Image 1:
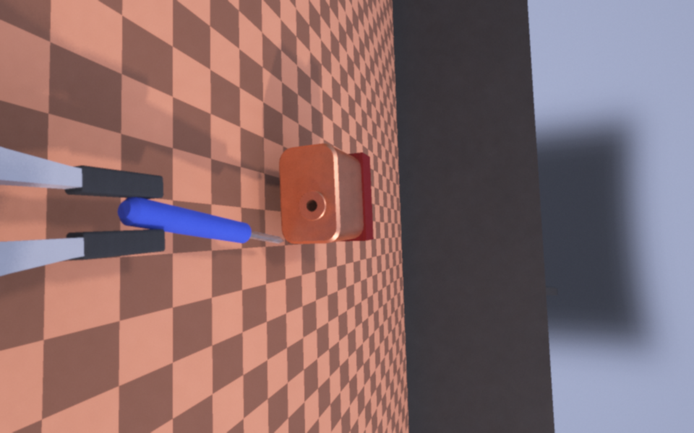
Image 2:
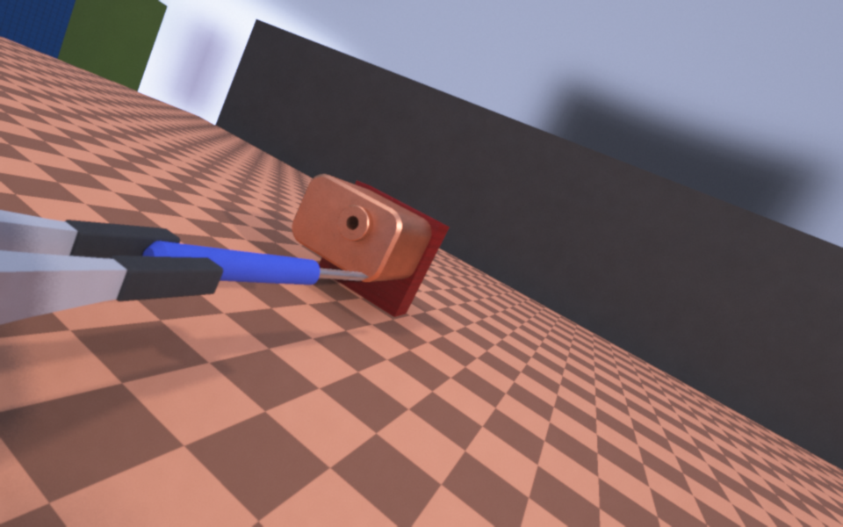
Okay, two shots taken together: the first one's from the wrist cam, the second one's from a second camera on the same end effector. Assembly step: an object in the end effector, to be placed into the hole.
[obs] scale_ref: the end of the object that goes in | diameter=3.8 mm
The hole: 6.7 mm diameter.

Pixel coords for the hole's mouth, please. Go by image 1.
[311, 205]
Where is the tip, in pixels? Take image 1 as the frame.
[284, 241]
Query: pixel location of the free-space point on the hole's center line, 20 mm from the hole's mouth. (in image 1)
[293, 204]
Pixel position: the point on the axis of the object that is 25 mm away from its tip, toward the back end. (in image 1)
[257, 235]
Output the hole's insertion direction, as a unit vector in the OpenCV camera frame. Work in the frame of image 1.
[0.35, 0.00, 0.94]
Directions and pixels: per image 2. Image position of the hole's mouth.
[352, 222]
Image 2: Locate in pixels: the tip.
[368, 277]
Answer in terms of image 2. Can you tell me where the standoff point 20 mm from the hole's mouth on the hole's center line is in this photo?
[328, 218]
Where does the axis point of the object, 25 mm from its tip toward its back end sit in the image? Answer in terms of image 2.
[331, 274]
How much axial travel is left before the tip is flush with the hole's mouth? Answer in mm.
0.2 mm
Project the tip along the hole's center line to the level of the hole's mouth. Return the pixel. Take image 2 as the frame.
[368, 277]
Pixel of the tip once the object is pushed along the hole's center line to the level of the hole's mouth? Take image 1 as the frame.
[284, 241]
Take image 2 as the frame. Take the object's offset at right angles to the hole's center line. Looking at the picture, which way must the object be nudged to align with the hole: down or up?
Up
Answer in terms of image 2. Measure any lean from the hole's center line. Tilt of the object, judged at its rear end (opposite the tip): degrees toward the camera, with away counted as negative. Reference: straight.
-9.0°
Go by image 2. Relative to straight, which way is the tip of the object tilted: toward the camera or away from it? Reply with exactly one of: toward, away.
toward
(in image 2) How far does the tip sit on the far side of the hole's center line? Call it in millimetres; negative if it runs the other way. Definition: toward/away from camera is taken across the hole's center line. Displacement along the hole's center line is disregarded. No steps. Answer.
-10.2
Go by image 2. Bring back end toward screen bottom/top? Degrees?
Toward screen bottom, 3.7°
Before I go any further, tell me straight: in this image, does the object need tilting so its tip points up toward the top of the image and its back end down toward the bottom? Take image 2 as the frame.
Yes
